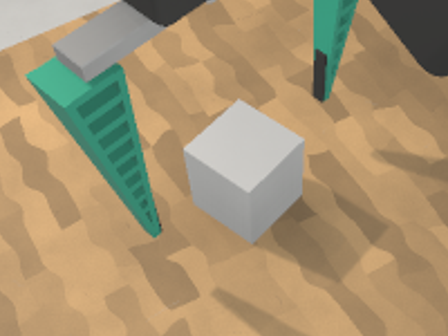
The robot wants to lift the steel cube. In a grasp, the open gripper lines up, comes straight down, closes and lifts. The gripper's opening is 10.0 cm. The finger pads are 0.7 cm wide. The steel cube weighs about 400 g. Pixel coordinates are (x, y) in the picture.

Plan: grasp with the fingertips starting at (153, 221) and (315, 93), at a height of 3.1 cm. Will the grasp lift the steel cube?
Yes.
